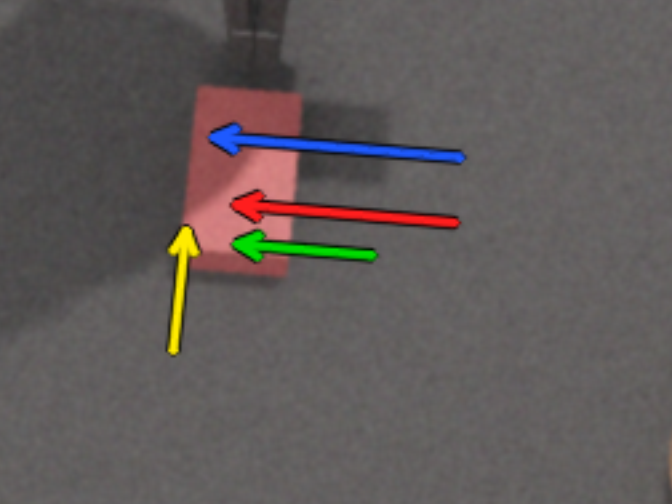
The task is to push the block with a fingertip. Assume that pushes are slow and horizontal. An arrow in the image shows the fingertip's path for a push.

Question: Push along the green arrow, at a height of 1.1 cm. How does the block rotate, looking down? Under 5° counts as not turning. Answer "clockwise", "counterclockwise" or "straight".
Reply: clockwise
